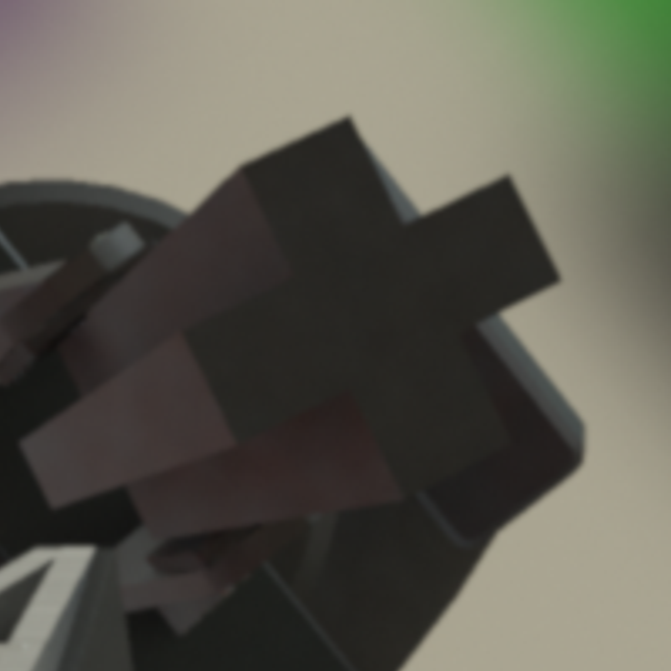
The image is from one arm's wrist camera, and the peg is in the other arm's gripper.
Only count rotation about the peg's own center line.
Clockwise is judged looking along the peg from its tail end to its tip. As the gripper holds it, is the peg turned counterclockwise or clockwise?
Counterclockwise
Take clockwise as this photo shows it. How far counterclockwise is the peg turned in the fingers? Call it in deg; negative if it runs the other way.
-13
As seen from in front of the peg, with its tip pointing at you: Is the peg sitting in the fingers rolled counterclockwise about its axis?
No
